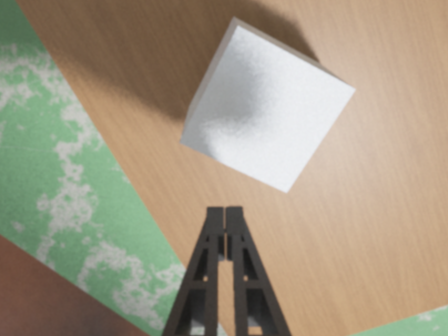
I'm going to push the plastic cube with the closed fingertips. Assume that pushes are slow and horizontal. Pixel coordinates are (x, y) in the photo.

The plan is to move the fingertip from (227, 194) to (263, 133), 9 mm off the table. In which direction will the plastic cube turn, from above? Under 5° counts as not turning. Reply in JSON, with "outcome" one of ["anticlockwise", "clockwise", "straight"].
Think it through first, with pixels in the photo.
In the photo, it goes mostly up.
The center of mass is at (258, 99). Projected to the push's height, it's at (255, 90).
The push's line passes right of the center of mass.
Pushing up, right of the center of mass, turns it counterclockwise.
Answer: {"outcome": "anticlockwise"}
